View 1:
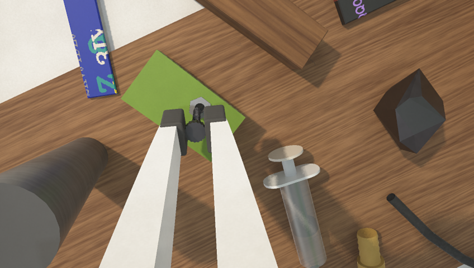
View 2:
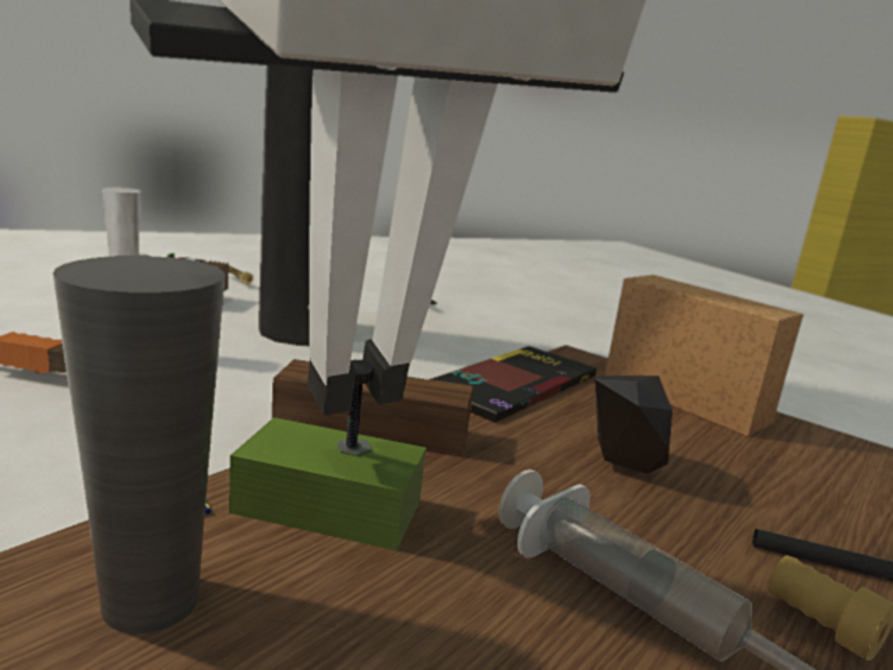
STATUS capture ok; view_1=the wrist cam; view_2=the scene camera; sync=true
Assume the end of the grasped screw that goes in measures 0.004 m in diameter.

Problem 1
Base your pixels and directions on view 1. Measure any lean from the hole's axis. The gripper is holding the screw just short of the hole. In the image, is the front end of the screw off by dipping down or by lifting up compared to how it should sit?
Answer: up
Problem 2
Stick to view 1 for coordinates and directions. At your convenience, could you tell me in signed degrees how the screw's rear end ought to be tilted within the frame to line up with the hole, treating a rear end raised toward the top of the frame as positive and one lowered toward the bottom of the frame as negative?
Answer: +10°
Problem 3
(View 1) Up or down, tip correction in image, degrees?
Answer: Down 10°
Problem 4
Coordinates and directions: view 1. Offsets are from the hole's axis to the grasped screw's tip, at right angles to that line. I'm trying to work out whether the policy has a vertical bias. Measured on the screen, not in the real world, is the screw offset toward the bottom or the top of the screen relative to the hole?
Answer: Bottom
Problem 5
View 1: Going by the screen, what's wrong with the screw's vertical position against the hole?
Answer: It's low
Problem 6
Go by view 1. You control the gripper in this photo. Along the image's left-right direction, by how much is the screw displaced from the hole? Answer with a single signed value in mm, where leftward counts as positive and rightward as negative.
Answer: +1.5 mm
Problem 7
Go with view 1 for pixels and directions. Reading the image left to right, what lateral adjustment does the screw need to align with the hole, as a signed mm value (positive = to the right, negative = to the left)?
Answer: +1.5 mm
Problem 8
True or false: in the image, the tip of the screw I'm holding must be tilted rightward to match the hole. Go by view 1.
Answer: False
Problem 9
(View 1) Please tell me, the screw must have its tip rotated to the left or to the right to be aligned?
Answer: To the left.
